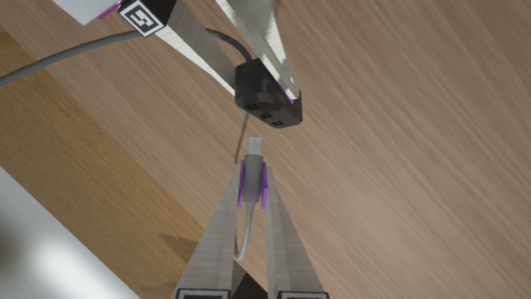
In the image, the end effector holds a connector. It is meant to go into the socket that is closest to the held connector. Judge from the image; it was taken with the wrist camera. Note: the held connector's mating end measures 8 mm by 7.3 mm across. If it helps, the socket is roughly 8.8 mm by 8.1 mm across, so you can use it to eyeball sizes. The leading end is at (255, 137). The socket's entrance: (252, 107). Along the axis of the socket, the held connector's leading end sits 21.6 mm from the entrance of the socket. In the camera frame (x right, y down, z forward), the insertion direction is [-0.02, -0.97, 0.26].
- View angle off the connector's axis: 82°
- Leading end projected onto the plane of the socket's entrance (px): (254, 106)
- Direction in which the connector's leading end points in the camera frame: [0.07, -0.99, 0.10]
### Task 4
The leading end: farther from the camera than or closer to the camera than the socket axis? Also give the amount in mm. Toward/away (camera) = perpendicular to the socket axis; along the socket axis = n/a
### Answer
Closer, 1.1 mm
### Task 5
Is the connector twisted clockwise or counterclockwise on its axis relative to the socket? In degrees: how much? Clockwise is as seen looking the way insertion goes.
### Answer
Unclear from this view: probably between 69° clockwise and 31° clockwise. A closer look or another angle would help.
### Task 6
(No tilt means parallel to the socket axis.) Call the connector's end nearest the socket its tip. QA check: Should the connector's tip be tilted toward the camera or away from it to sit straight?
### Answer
The tip should be tilted 10° away from the camera.
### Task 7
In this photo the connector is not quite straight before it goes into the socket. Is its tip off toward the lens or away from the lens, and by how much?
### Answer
Toward the lens, 10°
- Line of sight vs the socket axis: 66°
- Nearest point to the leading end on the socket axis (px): (252, 137)
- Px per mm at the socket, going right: 1.5
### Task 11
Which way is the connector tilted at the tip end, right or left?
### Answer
Right
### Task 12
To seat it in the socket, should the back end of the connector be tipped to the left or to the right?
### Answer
right
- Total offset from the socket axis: 2.0 mm
